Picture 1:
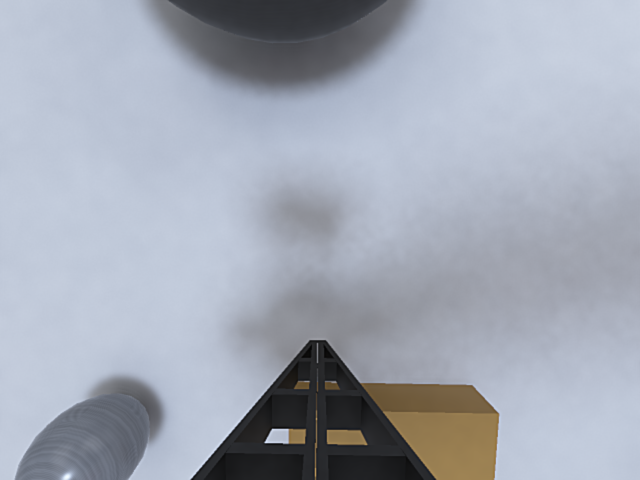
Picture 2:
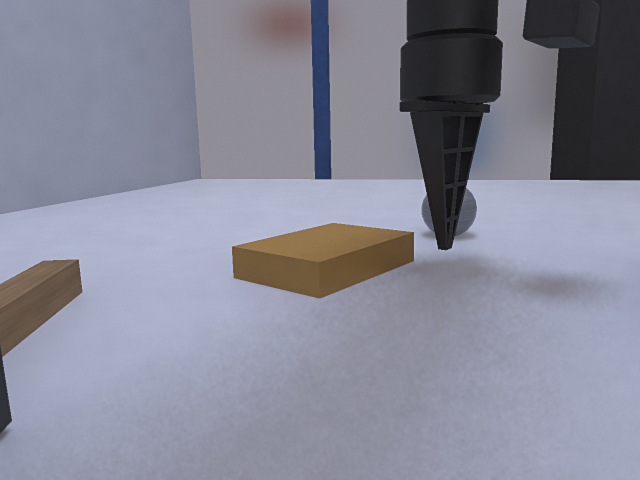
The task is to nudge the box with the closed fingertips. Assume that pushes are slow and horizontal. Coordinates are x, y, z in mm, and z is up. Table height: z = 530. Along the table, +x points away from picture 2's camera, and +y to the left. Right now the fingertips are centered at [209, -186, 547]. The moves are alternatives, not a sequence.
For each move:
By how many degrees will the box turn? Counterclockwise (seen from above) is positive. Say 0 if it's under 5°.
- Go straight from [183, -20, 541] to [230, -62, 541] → -20
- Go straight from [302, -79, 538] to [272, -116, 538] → -13
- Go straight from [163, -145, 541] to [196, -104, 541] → -10
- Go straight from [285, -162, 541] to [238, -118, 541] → 0
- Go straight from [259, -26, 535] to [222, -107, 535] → 0
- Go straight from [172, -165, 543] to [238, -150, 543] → 15
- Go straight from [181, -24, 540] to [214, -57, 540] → -10
